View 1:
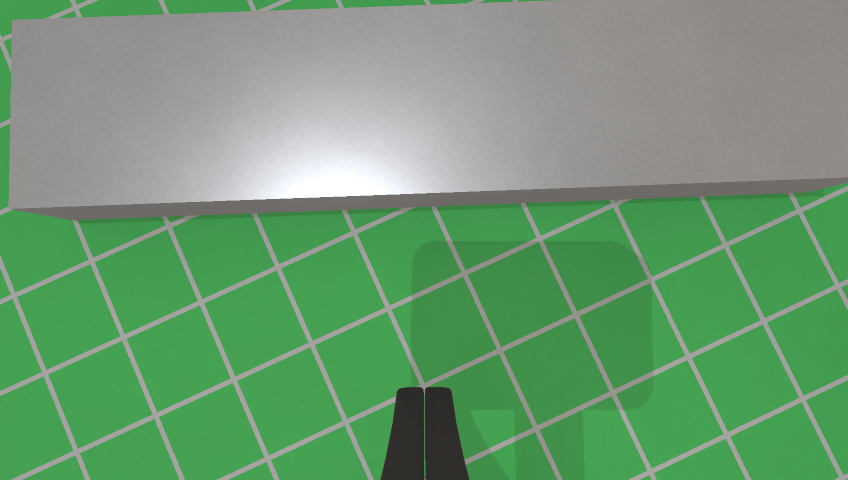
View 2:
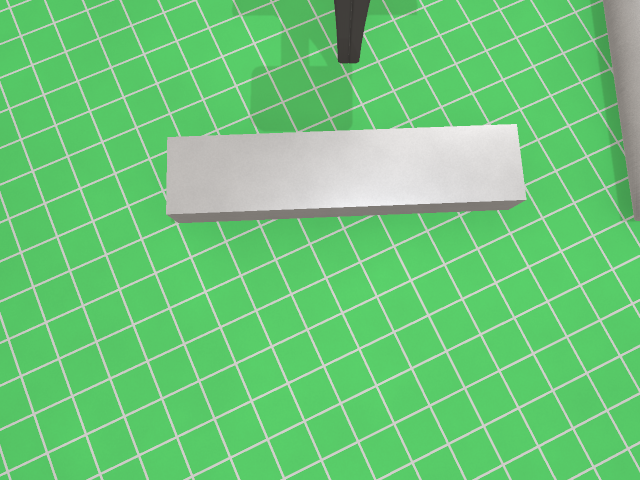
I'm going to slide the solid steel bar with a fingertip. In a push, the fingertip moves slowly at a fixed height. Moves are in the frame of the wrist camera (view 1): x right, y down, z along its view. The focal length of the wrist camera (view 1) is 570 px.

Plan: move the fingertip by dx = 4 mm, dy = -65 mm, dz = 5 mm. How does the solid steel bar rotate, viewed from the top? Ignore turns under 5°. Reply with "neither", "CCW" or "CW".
neither

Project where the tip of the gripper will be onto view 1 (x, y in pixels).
(441, 80)
